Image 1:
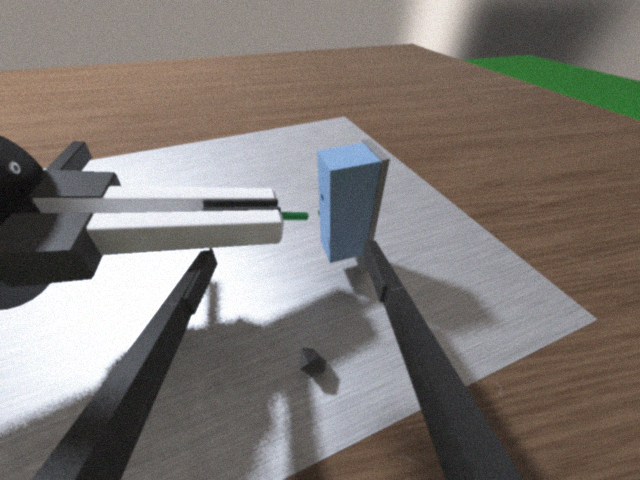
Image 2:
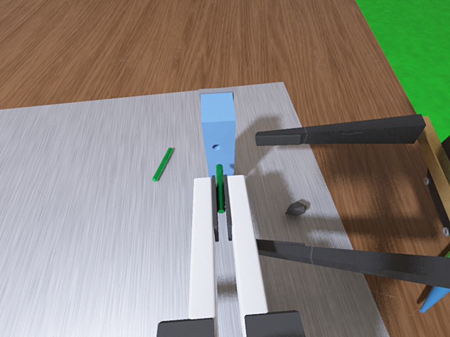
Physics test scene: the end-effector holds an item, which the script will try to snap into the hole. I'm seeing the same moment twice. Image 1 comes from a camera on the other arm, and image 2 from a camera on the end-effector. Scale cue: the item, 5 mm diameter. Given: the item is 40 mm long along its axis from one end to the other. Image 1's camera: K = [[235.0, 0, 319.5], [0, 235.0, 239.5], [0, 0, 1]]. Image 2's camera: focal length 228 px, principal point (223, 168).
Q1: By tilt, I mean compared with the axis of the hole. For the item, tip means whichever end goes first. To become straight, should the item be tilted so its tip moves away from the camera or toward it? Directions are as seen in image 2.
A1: It should be tilted so its tip moves toward the camera.
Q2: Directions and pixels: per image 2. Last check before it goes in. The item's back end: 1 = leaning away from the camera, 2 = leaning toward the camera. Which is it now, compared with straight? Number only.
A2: 2
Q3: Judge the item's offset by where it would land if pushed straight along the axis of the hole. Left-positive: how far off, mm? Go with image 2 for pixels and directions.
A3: -1.1 mm
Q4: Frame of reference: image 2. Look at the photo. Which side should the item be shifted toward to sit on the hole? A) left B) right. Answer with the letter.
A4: A
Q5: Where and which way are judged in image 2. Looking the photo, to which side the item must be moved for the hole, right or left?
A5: Left
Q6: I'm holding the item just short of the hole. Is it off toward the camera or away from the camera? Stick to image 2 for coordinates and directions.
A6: It's off away from the camera.
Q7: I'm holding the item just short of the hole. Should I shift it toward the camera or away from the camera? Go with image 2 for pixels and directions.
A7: I should shift it toward the camera.
